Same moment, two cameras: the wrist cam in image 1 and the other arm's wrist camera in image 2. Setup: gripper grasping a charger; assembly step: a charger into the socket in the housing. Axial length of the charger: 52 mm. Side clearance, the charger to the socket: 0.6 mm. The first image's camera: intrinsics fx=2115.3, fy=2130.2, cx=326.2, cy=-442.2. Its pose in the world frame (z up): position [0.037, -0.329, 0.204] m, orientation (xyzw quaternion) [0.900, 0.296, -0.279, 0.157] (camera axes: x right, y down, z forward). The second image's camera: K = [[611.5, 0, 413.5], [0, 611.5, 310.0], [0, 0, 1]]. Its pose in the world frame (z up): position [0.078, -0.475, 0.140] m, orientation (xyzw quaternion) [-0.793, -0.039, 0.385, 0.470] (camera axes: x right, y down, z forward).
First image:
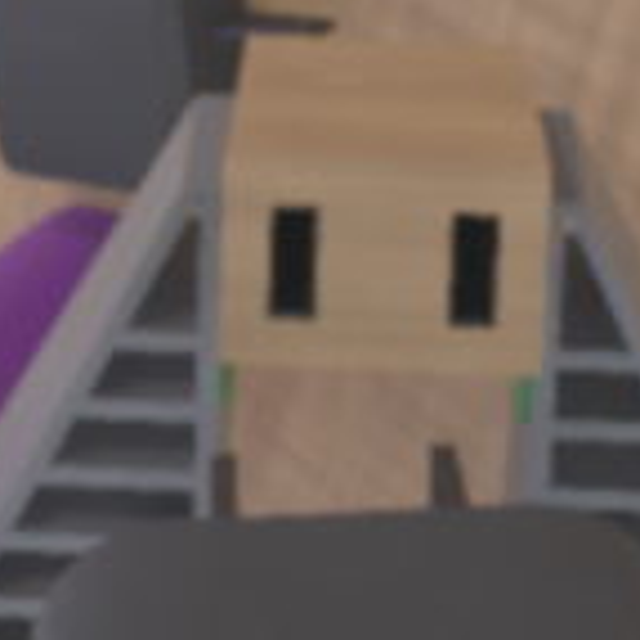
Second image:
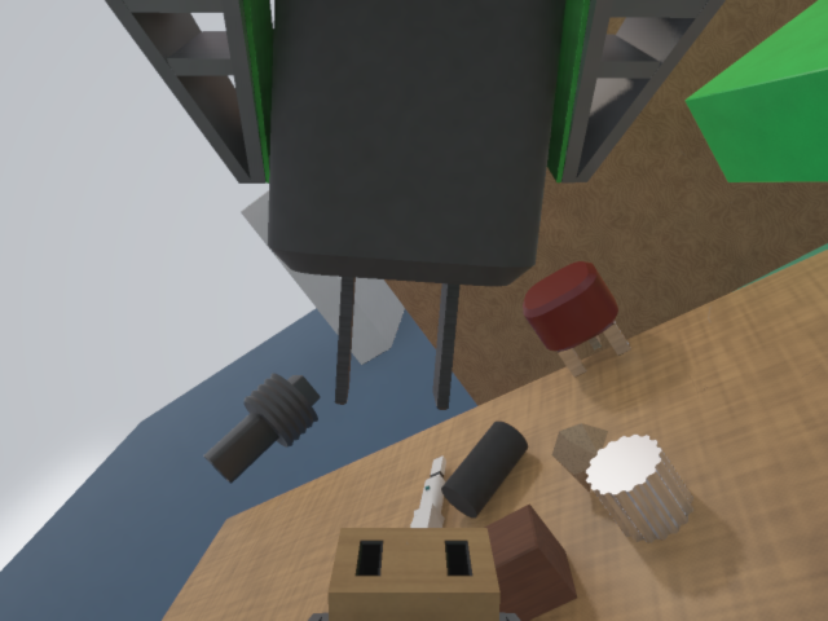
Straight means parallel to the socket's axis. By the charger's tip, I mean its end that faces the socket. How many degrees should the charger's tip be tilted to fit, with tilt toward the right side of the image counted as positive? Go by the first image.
4°
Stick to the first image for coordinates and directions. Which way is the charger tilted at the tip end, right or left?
Left
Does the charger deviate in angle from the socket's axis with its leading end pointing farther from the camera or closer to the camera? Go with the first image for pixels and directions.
Farther
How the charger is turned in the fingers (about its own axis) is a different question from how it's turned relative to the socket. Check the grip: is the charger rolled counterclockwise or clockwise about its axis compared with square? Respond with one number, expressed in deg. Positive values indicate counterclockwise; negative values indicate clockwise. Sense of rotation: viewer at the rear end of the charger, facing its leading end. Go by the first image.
0
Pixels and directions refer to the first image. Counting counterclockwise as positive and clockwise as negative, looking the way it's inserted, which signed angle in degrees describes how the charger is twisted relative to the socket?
3°
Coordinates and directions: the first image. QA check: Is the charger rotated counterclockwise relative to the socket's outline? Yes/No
Yes
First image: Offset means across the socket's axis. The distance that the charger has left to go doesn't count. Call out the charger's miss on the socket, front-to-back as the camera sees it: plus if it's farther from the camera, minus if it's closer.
+3 mm
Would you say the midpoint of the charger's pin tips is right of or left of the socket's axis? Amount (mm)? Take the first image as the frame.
3 mm left
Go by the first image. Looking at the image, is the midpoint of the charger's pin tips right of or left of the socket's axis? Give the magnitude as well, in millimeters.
3 mm left
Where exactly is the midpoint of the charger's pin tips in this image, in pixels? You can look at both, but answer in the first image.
(333, 499)
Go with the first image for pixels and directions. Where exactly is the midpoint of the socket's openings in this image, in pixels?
(383, 267)
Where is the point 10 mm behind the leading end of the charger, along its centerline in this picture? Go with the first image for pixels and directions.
(345, 591)
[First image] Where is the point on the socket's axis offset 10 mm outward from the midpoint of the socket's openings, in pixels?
(384, 330)
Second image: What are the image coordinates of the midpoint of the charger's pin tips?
(391, 399)
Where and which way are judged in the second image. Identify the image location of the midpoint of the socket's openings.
(413, 557)
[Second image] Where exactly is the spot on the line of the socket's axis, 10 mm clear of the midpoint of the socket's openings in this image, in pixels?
(413, 494)
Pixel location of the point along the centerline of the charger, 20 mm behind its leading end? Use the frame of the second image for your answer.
(402, 245)
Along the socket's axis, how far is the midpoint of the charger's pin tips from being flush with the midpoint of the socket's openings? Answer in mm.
25 mm
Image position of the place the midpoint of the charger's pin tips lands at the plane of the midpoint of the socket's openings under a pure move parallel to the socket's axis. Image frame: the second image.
(392, 571)
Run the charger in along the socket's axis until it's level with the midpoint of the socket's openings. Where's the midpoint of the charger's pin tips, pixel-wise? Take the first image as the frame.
(340, 309)
